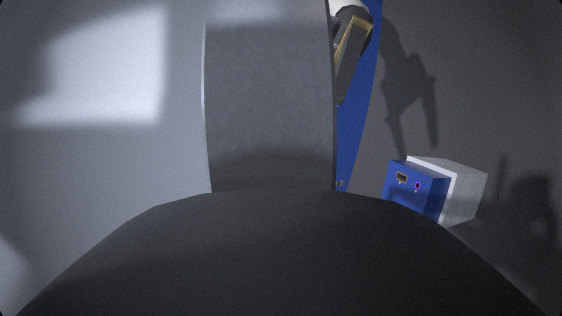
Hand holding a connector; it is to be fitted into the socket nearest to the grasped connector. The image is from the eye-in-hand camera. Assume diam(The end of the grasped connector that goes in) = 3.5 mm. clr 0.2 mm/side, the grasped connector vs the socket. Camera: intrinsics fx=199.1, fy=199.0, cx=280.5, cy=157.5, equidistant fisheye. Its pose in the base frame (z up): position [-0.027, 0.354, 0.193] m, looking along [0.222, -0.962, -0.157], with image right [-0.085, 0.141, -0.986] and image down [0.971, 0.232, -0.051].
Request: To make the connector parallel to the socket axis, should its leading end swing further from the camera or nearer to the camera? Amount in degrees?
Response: Unclear from this view: probably between 18 degrees nearer and 44 degrees further. I'd look again from closer, or from another side.
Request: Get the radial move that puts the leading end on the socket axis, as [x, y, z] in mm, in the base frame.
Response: [2.0, 1.6, 0.0]
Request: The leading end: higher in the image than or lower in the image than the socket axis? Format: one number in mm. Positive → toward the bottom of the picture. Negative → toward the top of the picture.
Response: -2.4
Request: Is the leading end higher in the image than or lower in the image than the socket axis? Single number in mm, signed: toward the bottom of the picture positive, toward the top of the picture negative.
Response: -2.4
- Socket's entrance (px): (417, 185)
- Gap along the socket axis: 67.2 mm
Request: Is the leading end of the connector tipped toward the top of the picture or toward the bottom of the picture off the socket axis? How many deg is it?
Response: Hard to tell from this view: probably between 16 degrees up and 28 degrees down. I'd look again from closer, or from another side.
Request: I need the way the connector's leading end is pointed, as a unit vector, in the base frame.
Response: [-0.04, -0.05, -1.00]
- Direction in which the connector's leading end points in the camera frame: [0.98, 0.00, 0.19]
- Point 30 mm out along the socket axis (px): (390, 186)
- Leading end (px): (344, 183)
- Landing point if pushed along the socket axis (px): (416, 182)
